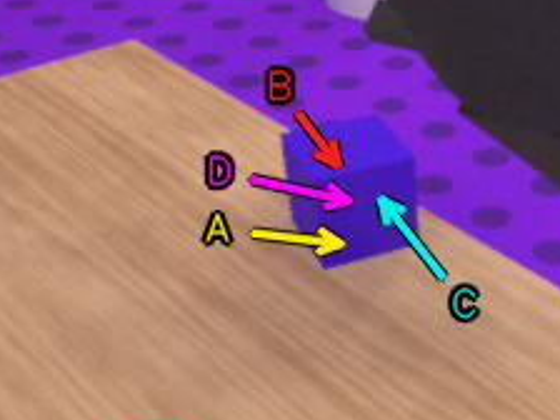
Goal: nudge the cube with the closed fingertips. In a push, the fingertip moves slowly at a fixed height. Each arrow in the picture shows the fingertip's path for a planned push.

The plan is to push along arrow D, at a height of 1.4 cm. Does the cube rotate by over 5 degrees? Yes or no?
Yes
